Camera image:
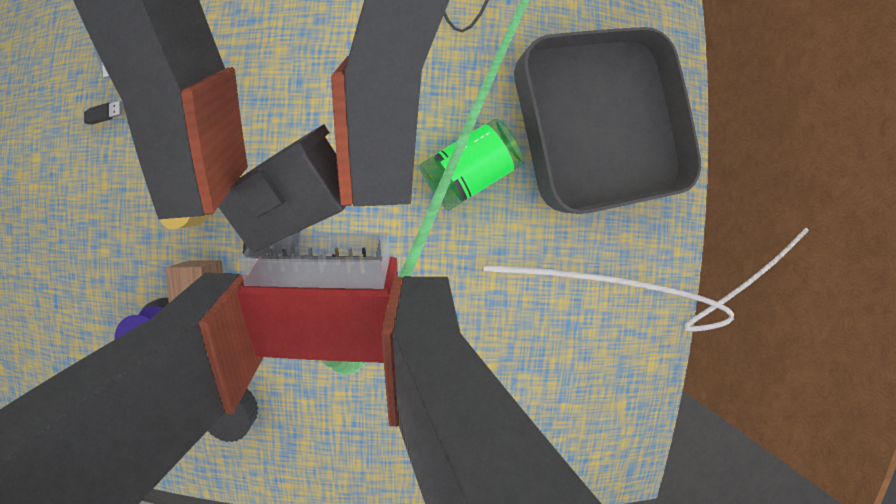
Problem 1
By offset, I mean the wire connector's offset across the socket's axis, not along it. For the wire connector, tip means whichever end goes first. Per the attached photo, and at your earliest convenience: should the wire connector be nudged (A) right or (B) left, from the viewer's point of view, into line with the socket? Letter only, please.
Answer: A
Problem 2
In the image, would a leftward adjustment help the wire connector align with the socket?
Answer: No
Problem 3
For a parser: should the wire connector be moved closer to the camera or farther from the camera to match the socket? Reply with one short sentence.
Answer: It should be moved farther from the camera.
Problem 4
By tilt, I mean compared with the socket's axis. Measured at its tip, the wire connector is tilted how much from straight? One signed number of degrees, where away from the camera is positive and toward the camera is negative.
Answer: -13°
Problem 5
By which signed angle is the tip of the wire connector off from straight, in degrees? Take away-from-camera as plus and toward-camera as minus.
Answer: -13°
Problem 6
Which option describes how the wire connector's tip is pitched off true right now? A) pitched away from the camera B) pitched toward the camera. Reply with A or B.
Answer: B
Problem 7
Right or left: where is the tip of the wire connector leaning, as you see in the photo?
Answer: right
